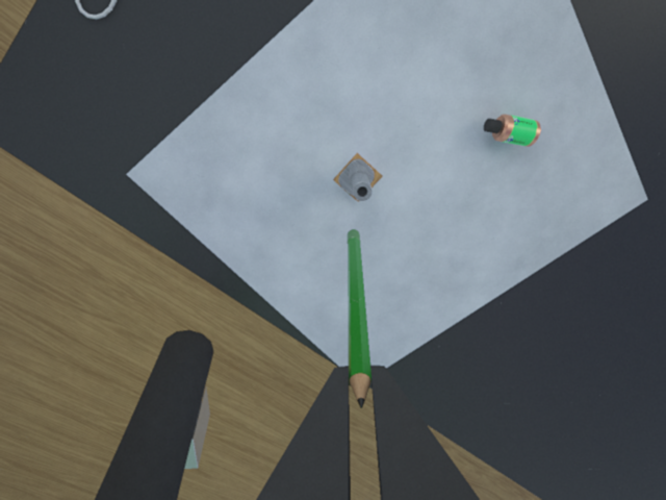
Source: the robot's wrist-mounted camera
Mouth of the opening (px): (362, 191)
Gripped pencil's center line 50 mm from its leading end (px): (355, 273)
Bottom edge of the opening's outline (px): (362, 196)
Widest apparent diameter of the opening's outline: 11 px
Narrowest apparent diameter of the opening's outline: 10 px
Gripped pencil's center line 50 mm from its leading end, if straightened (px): (356, 269)
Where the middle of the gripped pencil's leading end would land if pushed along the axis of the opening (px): (350, 199)
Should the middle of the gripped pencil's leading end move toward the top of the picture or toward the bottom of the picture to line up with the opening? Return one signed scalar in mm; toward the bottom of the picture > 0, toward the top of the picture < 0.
-6.5
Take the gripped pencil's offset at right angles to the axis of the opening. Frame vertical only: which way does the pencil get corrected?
Toward the top
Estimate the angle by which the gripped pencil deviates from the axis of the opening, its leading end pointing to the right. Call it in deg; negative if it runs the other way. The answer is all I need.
1
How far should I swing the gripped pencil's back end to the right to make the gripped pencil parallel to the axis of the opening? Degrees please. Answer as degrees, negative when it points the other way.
1
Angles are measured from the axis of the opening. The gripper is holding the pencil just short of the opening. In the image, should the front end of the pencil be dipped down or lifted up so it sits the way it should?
down
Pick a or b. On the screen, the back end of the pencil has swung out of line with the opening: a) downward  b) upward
a
